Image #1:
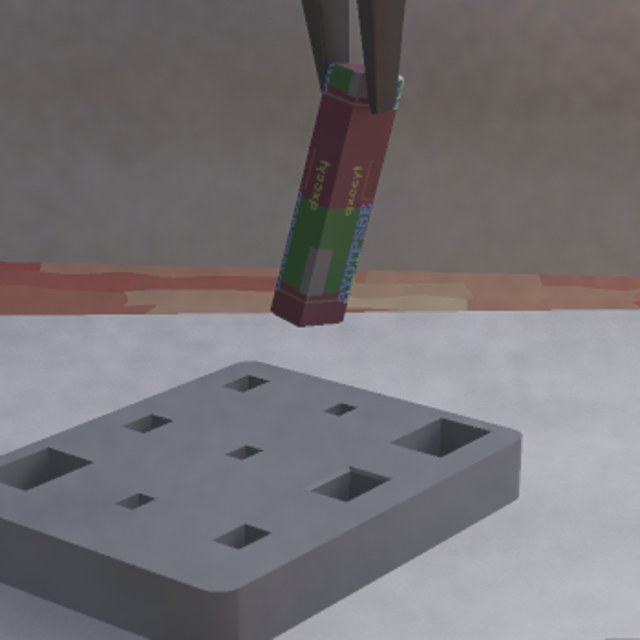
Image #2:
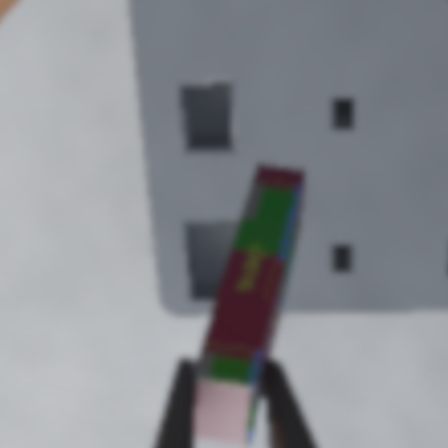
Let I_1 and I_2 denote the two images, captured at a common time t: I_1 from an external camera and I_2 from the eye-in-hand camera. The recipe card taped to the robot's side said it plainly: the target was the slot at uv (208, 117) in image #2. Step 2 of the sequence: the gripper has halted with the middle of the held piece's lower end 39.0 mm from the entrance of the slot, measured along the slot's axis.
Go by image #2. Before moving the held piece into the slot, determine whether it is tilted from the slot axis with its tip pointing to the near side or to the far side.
Near side
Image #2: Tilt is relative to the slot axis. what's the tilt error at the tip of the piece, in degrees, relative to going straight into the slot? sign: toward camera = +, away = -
+9.0°
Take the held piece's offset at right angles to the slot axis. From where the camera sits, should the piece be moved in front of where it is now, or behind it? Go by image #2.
in front
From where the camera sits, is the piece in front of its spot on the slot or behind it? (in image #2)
behind
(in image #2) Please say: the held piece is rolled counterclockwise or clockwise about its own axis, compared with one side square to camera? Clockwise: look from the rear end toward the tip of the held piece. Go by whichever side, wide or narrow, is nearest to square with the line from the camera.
Counterclockwise
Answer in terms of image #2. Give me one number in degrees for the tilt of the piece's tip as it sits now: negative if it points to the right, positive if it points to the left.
-8.9°
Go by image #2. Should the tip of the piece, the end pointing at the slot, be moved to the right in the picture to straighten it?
No
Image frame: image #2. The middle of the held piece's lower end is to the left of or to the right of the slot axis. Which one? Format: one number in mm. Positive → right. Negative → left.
+17.3
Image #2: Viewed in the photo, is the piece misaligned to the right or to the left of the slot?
Right
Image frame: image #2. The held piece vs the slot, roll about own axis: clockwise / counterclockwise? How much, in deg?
5.9° clockwise
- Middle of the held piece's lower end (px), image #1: x=306, y=319
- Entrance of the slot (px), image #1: x=348, y=483
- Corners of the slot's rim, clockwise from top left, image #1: x=307, y=488, x=350, y=467, x=387, y=479, x=345, y=500
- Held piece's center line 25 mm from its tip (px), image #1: x=329, y=225
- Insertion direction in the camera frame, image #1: [-0.02, 0.94, 0.35]
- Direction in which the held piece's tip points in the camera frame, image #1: [-0.23, 0.91, 0.33]
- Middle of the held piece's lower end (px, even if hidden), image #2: x=279, y=196
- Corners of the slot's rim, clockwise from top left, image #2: x=181, y=85, x=230, y=82, x=233, y=148, x=187, y=150
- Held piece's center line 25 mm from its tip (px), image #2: x=261, y=266
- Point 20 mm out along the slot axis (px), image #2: x=204, y=147
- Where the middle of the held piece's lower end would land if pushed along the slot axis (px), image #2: x=276, y=129
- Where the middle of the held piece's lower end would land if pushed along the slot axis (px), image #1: x=304, y=463
